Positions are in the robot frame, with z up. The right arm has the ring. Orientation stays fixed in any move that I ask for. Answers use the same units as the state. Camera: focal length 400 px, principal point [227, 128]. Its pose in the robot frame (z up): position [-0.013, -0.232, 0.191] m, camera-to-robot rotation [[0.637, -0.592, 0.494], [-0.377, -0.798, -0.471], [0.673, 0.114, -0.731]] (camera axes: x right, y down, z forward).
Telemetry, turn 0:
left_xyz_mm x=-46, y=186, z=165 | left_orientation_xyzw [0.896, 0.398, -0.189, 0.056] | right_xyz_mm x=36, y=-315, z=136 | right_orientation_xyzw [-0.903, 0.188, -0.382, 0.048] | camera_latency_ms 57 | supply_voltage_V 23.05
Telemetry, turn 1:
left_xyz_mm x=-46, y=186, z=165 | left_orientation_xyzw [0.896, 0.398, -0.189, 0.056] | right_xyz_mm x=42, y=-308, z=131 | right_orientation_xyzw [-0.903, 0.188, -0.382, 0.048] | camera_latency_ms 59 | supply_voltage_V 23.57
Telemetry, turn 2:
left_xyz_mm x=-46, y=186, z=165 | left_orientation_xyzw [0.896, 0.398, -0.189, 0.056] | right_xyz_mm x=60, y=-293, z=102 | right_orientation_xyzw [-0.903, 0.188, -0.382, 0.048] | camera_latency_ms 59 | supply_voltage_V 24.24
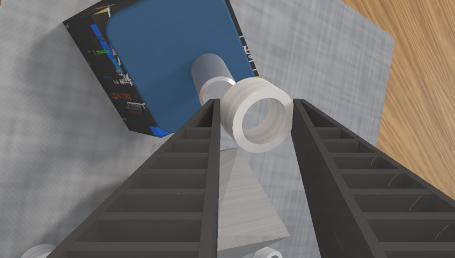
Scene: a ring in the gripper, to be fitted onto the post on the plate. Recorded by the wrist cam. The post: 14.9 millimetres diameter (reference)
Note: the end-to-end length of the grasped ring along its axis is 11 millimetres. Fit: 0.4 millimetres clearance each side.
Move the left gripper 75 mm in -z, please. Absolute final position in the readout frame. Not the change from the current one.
x=-46, y=186, z=90
